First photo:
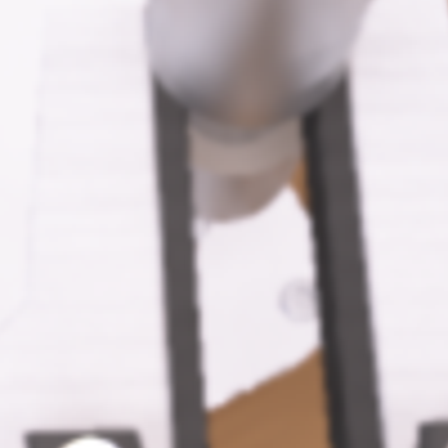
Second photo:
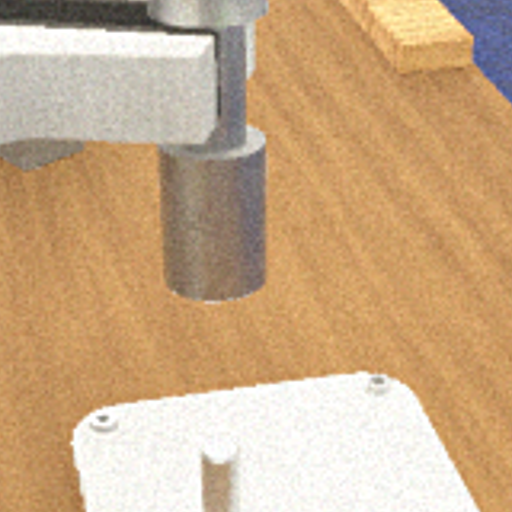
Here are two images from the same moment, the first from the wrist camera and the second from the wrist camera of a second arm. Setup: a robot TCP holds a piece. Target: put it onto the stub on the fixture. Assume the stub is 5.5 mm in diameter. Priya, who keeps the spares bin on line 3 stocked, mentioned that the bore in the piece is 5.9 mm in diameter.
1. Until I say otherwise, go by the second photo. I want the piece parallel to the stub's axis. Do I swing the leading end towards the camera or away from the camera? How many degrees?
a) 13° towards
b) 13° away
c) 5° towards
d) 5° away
d
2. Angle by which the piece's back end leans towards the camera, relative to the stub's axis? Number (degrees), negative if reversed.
-5
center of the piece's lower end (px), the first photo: (219, 149)
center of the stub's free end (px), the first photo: (184, 216)
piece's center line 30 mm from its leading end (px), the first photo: (244, 40)
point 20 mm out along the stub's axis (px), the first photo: (210, 164)
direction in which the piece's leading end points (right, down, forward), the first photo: [0.09, 0.33, 0.94]
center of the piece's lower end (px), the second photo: (215, 280)
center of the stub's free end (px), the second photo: (220, 447)
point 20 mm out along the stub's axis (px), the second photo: (216, 316)
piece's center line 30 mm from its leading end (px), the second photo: (208, 34)
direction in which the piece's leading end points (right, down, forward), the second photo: [0.01, 0.84, 0.54]
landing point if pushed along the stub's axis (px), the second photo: (220, 448)
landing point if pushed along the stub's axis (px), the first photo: (185, 216)
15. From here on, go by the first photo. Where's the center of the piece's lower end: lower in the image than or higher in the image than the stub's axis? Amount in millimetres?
0 mm
